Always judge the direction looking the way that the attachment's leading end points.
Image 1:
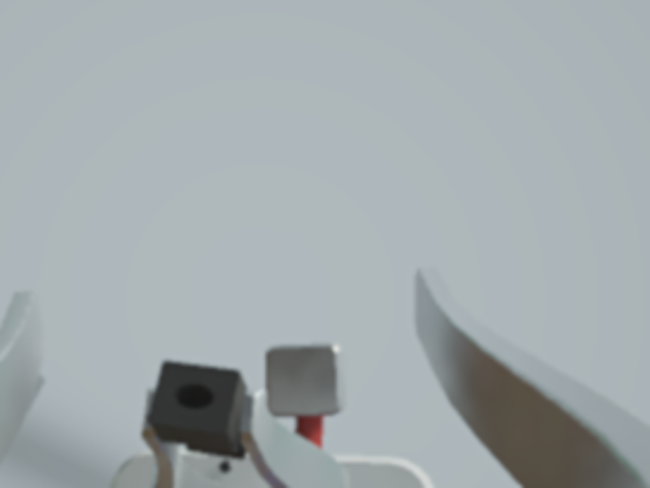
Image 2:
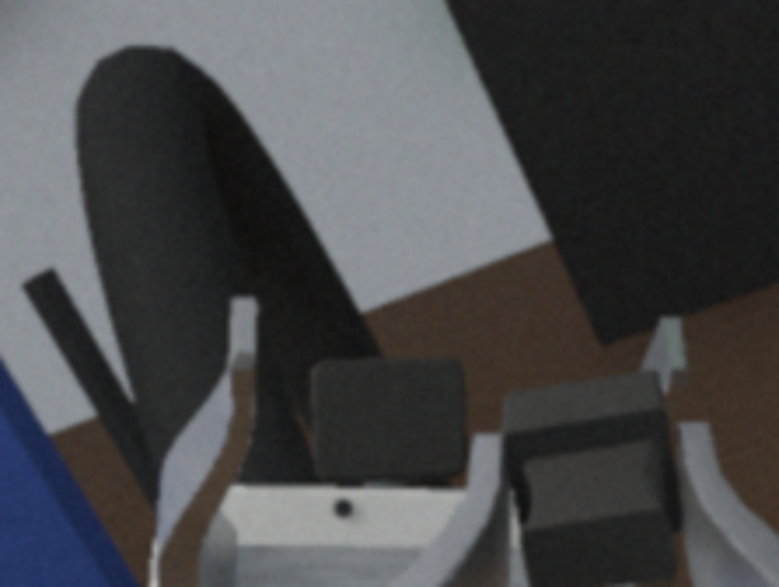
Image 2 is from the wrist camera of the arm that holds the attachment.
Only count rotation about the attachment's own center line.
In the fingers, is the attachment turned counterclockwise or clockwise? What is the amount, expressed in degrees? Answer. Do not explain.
Counterclockwise, 6°
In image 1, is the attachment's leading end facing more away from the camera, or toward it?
Toward
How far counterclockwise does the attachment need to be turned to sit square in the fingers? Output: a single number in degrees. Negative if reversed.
-6
